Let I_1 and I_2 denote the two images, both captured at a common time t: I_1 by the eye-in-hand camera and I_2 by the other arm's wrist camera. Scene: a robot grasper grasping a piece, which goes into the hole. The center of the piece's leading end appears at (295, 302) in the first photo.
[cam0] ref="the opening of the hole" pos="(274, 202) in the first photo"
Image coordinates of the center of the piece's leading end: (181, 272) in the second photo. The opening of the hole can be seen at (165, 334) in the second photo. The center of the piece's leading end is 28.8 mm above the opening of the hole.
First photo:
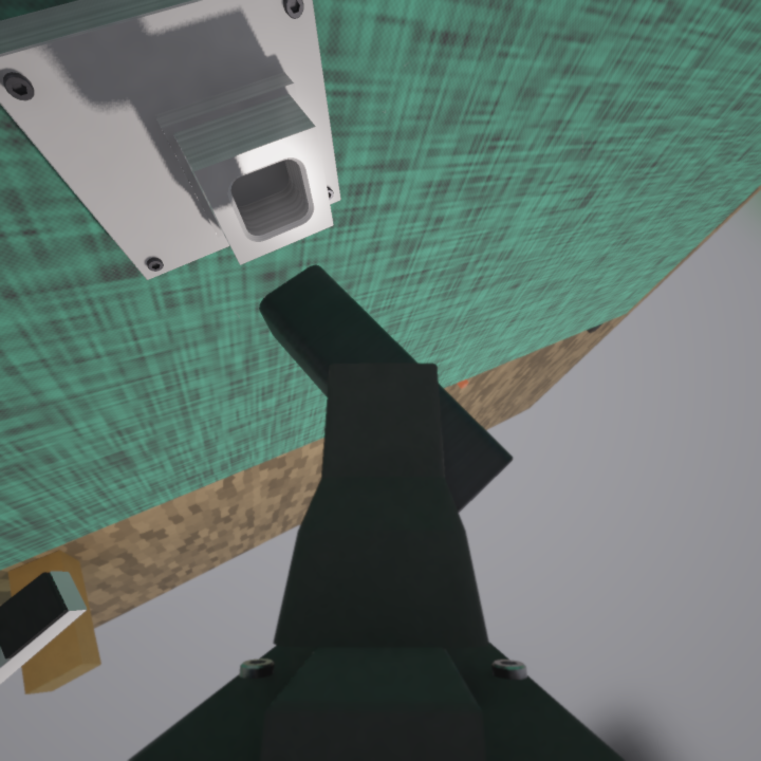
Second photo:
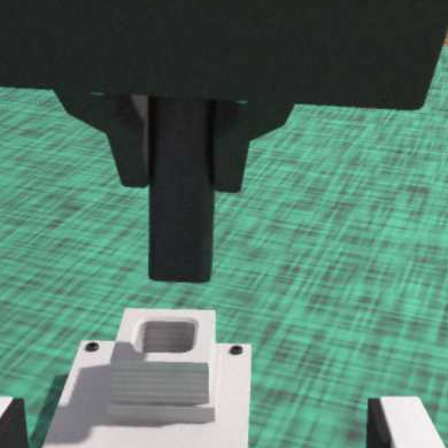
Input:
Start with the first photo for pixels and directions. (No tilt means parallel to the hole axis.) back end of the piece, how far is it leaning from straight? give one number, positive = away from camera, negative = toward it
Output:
+4°
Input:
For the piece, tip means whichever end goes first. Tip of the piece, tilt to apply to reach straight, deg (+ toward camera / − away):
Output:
-4°
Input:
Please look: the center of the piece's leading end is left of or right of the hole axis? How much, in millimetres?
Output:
left, 9 mm
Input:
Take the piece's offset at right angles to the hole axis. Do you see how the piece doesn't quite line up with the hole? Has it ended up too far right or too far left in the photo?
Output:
It's ended up too far left.
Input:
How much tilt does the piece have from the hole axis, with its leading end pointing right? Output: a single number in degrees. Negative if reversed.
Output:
-11
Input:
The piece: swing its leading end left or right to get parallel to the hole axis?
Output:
right
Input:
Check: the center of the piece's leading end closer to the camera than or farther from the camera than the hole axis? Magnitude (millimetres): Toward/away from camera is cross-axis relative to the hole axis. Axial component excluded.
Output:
farther, 6 mm
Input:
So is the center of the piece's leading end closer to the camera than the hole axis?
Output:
no
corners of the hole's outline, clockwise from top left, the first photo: (228, 184), (299, 157), (312, 217), (252, 242)
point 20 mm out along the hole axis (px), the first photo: (304, 248)
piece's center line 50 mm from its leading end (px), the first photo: (425, 440)
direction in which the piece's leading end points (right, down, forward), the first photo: [-0.66, -0.68, 0.31]
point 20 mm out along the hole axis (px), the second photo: (162, 283)
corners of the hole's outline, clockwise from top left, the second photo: (140, 317), (196, 319), (191, 351), (131, 349)
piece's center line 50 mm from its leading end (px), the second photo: (184, 112)
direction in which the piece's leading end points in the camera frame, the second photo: [-0.06, 0.94, 0.35]
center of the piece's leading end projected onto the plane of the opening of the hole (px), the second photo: (184, 348)
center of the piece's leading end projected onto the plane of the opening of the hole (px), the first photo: (255, 233)
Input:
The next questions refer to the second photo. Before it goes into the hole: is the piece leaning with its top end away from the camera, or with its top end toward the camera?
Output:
away
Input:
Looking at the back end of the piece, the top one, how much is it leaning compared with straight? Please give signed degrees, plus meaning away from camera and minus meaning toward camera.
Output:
+11°
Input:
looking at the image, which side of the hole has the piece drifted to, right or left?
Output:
right
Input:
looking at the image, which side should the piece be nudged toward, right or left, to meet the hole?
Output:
left
